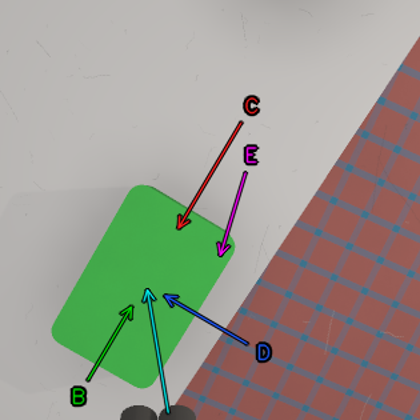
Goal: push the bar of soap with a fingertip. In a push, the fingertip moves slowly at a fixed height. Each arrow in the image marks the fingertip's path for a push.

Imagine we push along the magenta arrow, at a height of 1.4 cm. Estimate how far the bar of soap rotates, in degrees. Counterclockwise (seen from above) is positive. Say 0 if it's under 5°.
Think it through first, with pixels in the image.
The push goes from [245, 172] to [220, 254].
In the image, it goes mostly down.
The center of mass is at [144, 284].
The push's line passes right of the center of mass.
Pushing down, right of the center of mass, turns it clockwise.
Answer: -19
